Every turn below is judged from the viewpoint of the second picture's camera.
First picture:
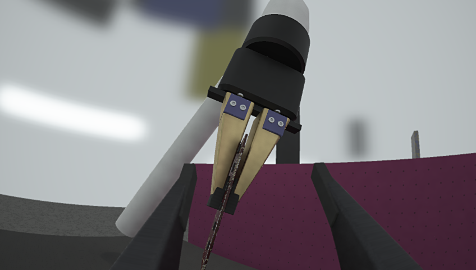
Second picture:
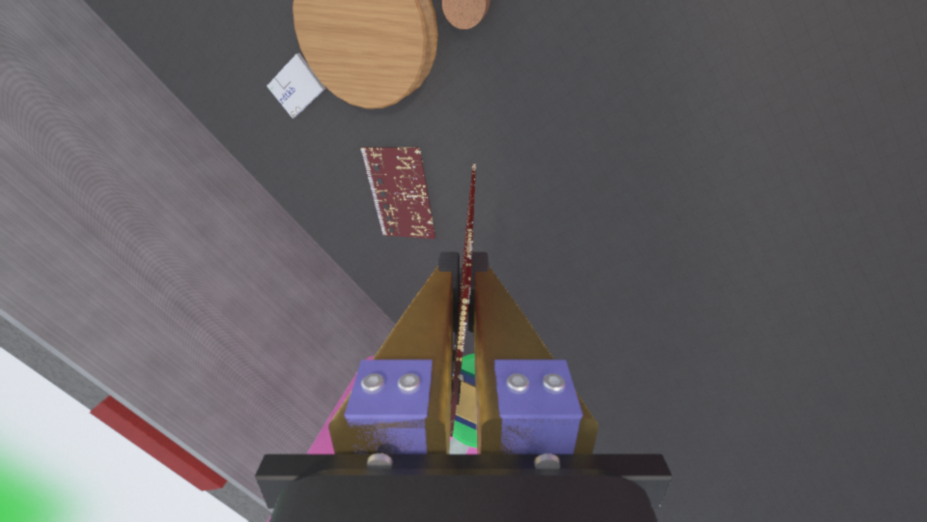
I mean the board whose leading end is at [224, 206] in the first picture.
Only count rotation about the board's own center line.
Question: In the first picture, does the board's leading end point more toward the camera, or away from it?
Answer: toward
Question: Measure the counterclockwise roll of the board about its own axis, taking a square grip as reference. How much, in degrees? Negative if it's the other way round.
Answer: -2
